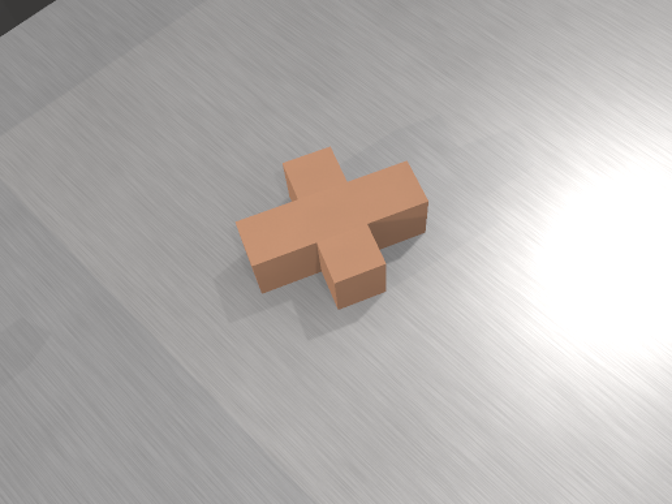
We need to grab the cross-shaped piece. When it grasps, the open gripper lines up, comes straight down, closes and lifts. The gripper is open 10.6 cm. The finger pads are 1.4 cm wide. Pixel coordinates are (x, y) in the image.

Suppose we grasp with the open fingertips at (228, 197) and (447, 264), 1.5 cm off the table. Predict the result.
It's held firmly, and lifts cleanly.
